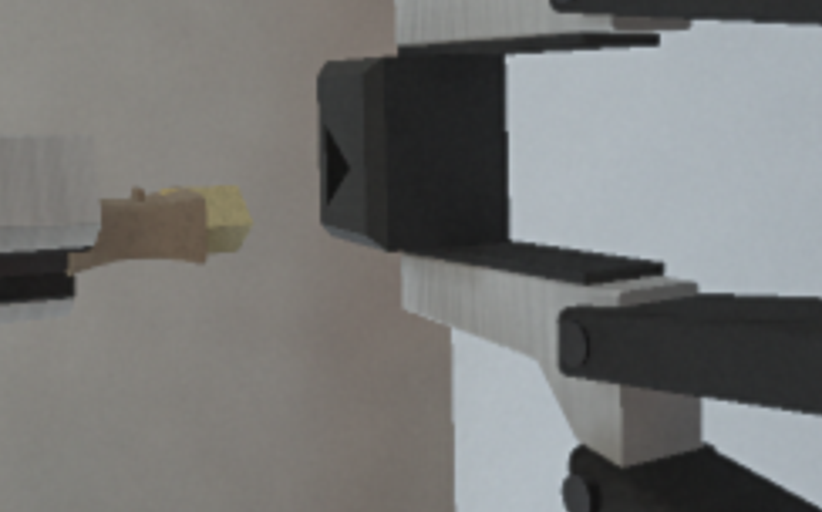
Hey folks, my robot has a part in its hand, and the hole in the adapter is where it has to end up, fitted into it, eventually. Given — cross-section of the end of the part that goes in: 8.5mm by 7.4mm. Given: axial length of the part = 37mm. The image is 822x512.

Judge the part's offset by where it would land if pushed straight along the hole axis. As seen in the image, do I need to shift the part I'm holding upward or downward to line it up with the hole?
upward

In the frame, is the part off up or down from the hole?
down

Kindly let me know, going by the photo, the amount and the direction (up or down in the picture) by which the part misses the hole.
Down, 6.0 mm

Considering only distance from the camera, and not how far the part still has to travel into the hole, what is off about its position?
It is too far from the camera
